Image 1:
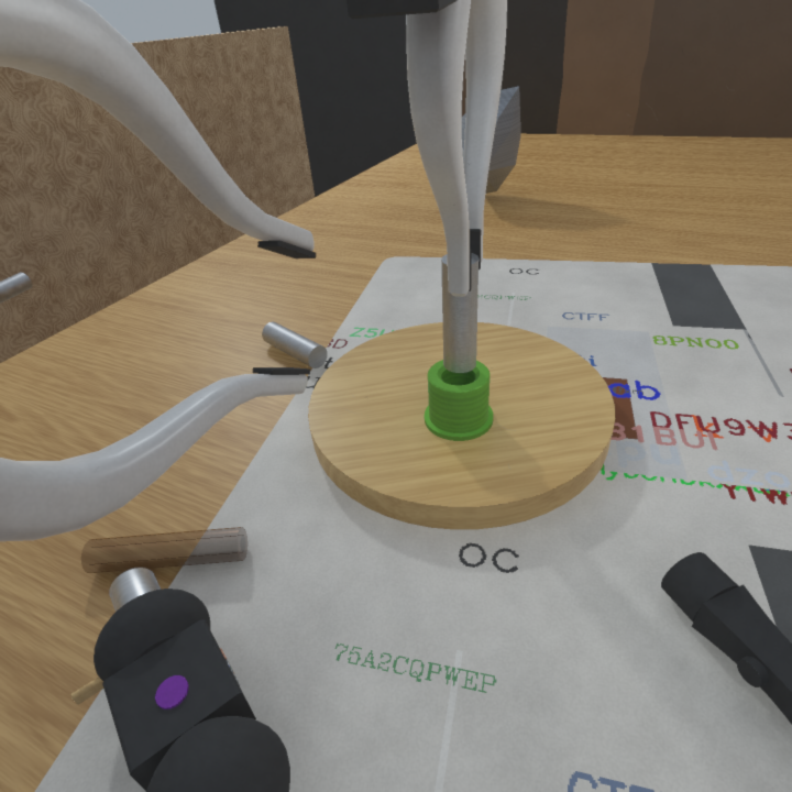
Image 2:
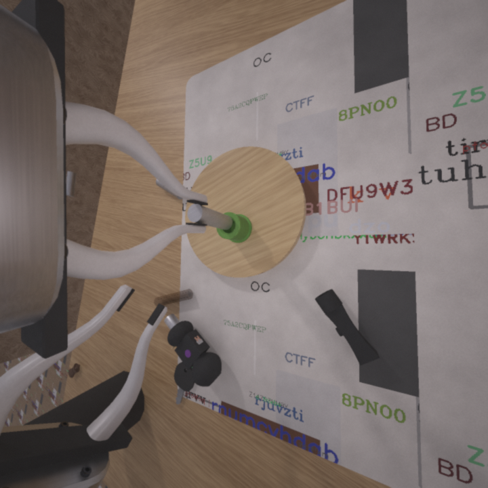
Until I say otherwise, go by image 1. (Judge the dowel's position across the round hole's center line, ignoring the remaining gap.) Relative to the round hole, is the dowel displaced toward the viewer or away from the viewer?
Away from the viewer
